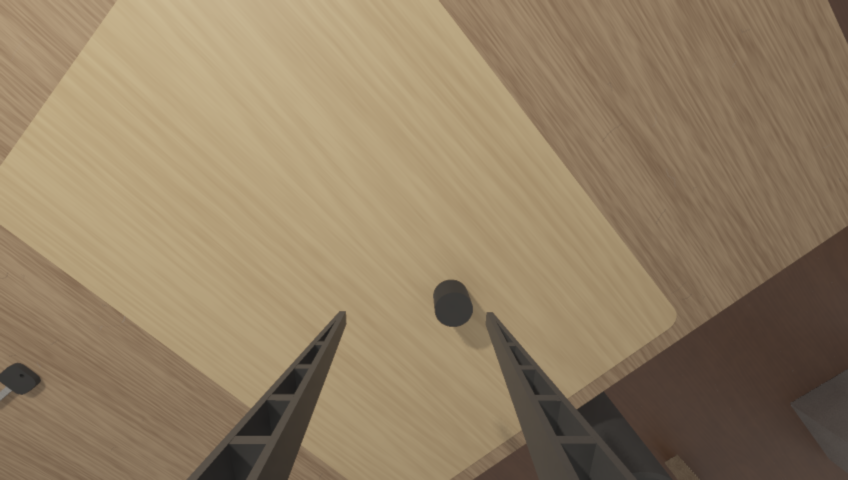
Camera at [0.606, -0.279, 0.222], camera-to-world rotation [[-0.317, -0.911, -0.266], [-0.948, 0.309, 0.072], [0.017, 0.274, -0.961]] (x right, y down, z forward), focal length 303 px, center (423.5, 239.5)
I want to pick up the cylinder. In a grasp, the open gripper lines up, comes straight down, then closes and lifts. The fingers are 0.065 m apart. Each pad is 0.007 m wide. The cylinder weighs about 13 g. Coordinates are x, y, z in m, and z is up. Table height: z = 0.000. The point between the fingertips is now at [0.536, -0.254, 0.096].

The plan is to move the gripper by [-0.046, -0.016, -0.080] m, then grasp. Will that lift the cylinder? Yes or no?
Yes
